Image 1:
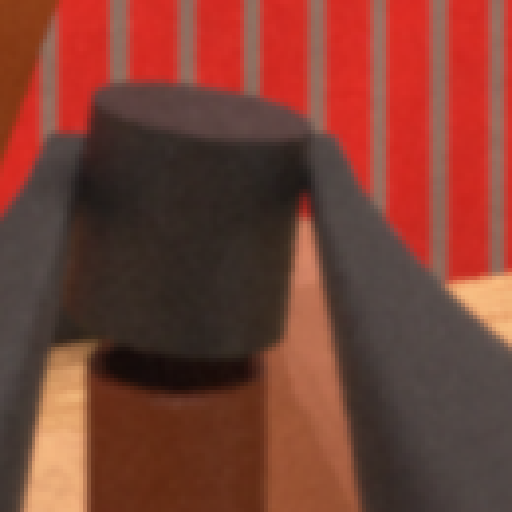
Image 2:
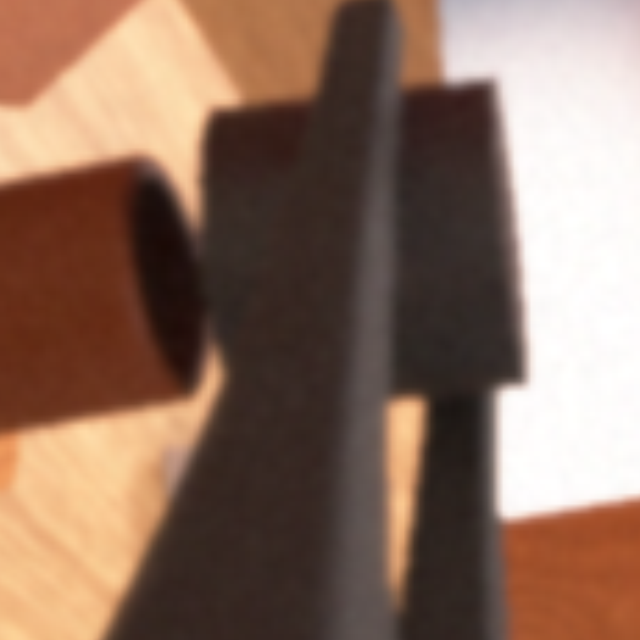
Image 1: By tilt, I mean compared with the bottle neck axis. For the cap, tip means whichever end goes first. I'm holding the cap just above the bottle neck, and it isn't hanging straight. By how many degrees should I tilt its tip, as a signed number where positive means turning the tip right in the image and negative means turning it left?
8°
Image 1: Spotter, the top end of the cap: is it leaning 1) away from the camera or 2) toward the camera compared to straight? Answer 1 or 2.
1
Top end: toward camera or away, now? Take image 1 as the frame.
away
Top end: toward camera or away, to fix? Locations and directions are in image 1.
toward
